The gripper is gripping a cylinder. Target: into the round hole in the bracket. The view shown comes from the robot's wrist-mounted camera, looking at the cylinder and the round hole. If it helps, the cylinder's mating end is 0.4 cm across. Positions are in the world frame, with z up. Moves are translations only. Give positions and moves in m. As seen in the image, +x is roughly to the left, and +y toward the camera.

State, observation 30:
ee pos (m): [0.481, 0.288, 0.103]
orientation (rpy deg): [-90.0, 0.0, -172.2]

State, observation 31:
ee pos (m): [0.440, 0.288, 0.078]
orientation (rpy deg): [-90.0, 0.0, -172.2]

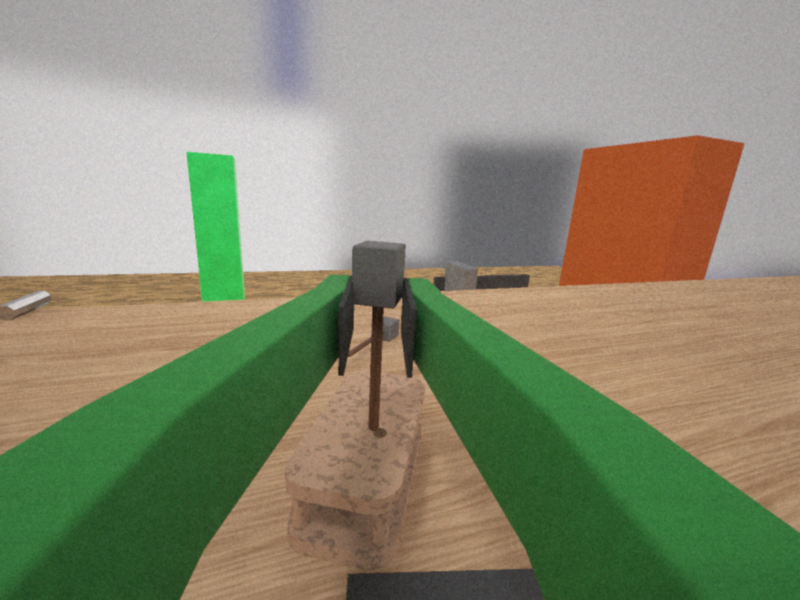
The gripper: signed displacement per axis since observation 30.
[-0.041, 0.000, -0.025]

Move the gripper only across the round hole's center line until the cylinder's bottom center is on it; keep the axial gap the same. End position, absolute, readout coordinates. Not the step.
[0.438, 0.288, 0.078]

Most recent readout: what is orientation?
[-90.0, 0.0, -172.2]
